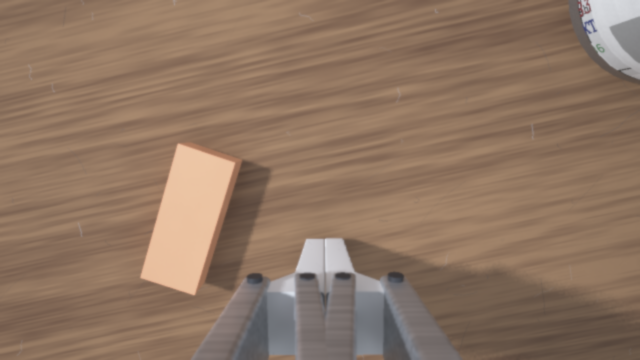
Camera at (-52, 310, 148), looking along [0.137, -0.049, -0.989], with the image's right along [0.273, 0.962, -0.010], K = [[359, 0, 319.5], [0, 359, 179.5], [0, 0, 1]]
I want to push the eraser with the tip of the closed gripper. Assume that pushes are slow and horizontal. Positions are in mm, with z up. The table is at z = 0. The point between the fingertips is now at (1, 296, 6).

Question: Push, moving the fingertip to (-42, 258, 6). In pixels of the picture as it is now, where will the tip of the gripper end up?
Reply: (206, 188)

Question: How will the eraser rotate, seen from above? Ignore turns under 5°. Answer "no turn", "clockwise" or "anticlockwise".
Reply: anticlockwise
